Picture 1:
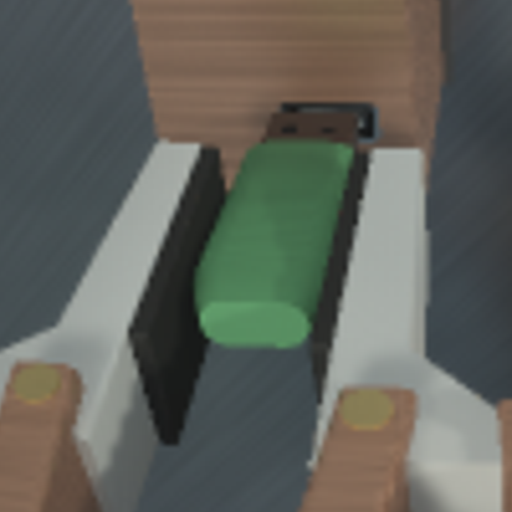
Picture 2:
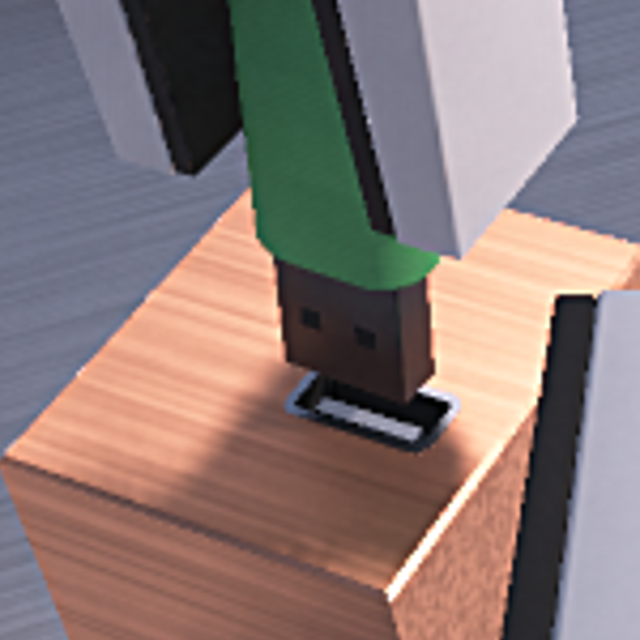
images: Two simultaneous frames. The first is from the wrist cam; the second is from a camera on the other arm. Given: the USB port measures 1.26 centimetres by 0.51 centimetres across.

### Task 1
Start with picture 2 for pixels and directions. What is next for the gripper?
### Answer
Tilt the gripped USB connector's rear end 8° left and 5° closer to the camera, pivoting on its tip. Shift the gripped USB connector 2 mm closer to the camera. Then guide it straight in.
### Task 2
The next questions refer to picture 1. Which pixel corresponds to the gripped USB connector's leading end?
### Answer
(316,126)
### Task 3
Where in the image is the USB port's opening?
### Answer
(329,122)
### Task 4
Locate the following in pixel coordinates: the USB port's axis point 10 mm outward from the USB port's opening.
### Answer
(317,164)
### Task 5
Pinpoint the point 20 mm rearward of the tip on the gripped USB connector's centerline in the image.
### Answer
(293,197)
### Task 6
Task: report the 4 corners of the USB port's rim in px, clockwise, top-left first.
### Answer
(283,106), (372,107), (375,137), (287,136)
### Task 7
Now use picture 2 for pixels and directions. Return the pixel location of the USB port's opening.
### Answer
(372,404)
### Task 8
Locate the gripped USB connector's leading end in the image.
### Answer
(359,369)
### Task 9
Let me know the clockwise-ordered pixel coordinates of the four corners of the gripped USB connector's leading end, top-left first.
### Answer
(283,363), (315,332), (437,375), (405,407)
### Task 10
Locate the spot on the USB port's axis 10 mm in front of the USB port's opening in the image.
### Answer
(348,316)
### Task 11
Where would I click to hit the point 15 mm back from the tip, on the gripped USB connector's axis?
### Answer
(345,218)
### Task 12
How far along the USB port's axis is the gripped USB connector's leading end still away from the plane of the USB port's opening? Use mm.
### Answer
3 mm
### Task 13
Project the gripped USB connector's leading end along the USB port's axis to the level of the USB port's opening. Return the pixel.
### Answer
(366,391)
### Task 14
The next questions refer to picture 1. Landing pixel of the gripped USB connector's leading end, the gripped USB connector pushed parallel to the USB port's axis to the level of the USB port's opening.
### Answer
(319,115)
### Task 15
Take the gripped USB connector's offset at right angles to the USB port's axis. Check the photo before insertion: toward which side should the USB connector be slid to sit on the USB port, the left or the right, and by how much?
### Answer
The right, 2 mm
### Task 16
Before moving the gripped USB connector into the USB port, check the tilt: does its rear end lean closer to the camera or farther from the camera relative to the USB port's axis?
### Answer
Closer
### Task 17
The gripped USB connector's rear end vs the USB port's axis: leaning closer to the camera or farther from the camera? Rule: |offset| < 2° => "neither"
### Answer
Closer
